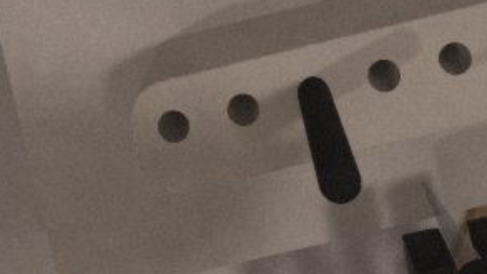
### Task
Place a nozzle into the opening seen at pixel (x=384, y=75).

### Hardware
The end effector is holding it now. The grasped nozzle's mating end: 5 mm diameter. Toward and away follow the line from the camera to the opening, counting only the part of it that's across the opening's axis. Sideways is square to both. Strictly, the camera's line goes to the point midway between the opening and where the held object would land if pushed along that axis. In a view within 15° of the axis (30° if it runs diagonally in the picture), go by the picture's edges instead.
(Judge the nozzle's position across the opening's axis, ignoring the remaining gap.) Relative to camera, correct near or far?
Near
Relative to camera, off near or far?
Far
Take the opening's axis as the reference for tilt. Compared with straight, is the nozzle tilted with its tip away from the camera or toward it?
It's tilted with its tip away from the camera.
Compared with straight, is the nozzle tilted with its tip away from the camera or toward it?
It's tilted with its tip away from the camera.
